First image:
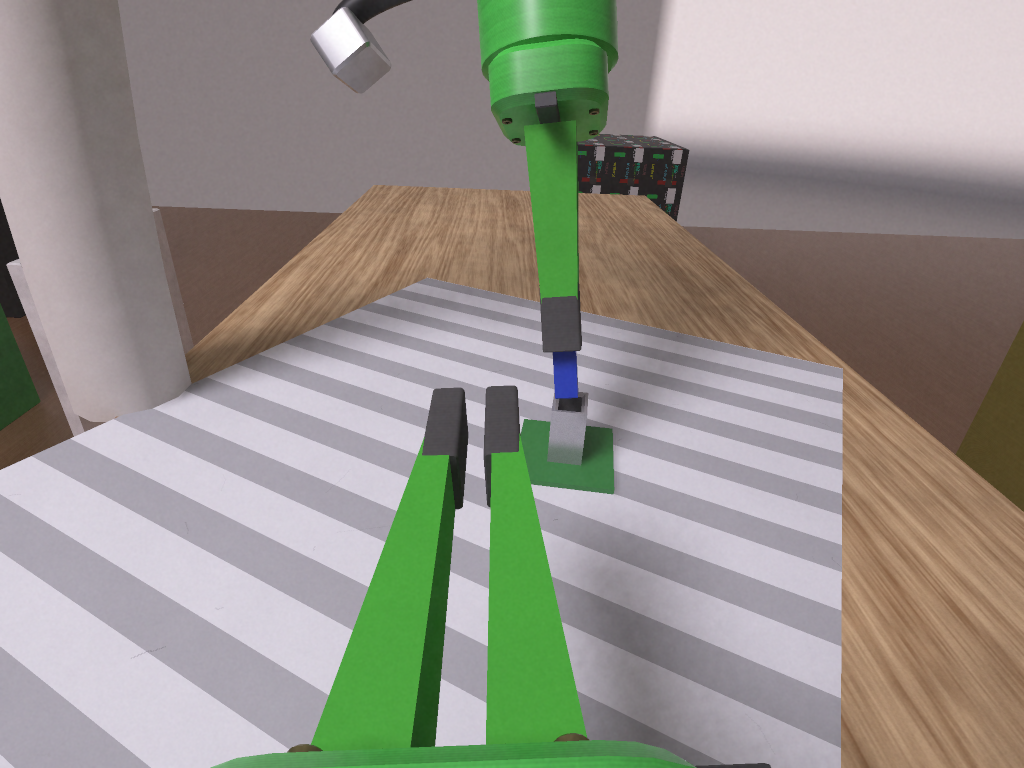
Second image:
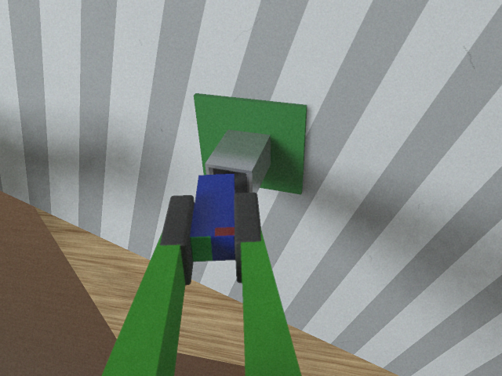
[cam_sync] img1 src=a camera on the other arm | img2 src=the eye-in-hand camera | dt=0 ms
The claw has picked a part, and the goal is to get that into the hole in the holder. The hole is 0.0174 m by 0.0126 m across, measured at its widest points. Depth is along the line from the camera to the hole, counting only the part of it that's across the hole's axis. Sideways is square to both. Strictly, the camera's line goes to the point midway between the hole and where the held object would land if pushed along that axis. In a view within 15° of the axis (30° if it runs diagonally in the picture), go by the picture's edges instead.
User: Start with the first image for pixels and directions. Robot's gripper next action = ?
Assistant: Tilt the part's back end 9° right and 20° toward the camera, pivoting on its tip. Shift the part 2 mm right and 4 mm away from the camera. Then push it straight in.
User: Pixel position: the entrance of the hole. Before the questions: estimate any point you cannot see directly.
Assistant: [570, 401]
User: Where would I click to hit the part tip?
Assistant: [567, 395]
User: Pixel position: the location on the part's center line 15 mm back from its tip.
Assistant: [565, 368]
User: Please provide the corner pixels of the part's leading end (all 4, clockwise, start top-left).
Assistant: [556, 393], [578, 392], [577, 398], [555, 399]
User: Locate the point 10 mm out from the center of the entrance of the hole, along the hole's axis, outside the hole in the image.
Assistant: [572, 385]
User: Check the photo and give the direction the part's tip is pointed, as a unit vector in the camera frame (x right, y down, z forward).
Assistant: [0.06, 0.99, 0.14]
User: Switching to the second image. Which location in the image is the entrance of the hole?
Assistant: [229, 183]
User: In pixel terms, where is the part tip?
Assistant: [217, 185]
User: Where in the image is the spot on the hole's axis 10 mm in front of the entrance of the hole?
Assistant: [222, 195]
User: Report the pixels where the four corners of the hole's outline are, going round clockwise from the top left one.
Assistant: [211, 170], [245, 175], [246, 195], [213, 190]
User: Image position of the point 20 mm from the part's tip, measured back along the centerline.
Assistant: [215, 207]
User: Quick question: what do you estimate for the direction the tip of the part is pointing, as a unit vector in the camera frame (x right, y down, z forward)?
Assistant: [-0.02, -0.50, 0.86]
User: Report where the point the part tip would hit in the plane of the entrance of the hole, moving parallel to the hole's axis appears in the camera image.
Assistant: [221, 178]
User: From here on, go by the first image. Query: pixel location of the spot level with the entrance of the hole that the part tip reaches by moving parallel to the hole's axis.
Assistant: [566, 404]
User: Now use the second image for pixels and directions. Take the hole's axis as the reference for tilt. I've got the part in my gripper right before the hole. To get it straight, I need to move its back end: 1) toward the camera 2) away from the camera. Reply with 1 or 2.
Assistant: 2
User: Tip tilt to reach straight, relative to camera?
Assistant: 17° toward the camera.
